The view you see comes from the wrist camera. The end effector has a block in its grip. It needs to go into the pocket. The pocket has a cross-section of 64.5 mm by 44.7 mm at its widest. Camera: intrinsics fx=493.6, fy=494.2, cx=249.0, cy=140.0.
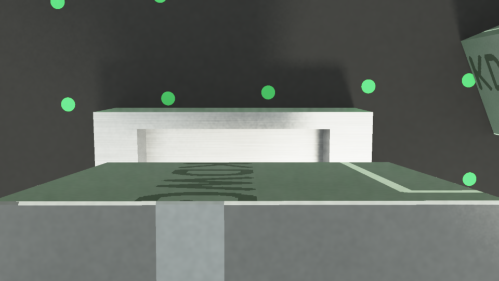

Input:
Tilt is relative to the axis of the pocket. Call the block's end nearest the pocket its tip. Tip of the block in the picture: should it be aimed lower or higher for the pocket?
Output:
higher
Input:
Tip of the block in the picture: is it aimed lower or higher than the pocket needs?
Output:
lower
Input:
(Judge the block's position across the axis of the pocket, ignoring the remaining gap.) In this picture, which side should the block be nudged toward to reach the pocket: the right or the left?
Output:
It should be nudged toward the left.
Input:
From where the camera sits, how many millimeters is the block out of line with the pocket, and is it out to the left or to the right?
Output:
4.8 mm, to the right
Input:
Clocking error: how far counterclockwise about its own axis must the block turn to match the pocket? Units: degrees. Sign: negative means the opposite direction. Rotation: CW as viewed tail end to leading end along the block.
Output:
0.0
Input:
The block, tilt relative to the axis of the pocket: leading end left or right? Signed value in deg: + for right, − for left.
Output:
-0.3
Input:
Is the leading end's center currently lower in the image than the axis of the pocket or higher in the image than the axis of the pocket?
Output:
Higher
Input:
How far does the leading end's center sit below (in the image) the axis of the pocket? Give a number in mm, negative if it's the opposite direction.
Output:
-1.9
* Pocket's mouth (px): (233, 194)
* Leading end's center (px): (248, 253)
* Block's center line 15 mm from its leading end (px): (248, 277)
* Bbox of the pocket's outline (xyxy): [136, 128, 330, 258]
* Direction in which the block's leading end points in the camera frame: [-0.01, -0.05, 1.00]
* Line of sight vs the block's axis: 15.7°
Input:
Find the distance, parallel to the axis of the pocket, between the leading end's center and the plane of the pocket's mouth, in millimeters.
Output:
Can't tell exactly when looking along the axis: probably 48 to 66 mm. A side view would settle it.
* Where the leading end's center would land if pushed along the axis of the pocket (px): (248, 189)
